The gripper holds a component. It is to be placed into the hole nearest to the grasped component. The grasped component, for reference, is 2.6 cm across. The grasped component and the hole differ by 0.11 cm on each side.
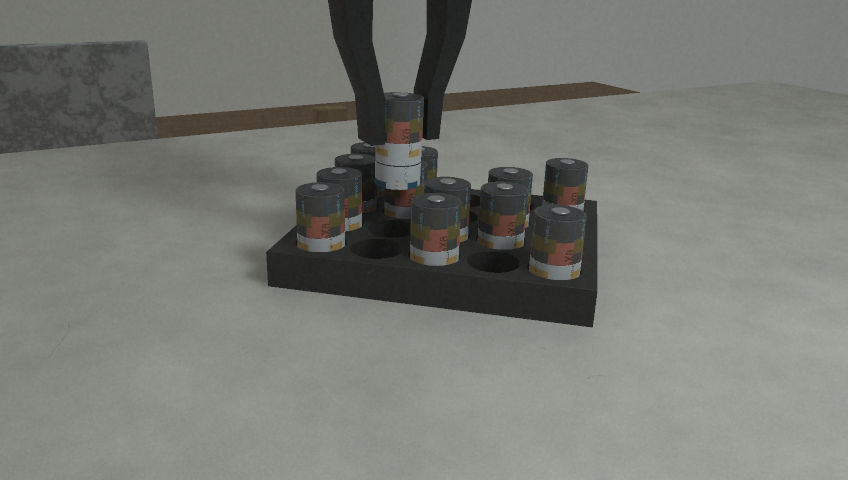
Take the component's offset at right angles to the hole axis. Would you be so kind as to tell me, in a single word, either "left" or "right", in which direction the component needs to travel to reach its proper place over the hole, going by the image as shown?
left
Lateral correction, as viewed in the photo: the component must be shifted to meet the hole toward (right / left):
Left
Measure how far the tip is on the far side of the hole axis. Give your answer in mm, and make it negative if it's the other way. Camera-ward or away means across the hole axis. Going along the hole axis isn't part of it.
+5.2
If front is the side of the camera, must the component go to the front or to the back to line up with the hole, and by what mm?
To the front, 5.2 mm.
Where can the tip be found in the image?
[397, 183]
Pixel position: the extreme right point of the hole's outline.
[416, 228]
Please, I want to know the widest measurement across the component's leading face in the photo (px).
45
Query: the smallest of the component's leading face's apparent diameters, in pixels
14
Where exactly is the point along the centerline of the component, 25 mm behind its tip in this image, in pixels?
[398, 140]
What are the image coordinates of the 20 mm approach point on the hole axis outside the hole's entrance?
[392, 195]
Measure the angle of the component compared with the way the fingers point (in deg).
1
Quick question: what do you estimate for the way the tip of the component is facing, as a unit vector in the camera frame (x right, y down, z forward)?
[-0.05, 0.93, 0.38]
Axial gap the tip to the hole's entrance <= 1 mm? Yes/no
no
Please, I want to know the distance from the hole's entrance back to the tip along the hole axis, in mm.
25.9
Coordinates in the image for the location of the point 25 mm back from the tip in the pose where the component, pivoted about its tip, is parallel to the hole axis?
[397, 140]
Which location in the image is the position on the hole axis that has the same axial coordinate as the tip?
[392, 185]
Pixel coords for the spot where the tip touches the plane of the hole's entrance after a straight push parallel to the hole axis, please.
[396, 225]
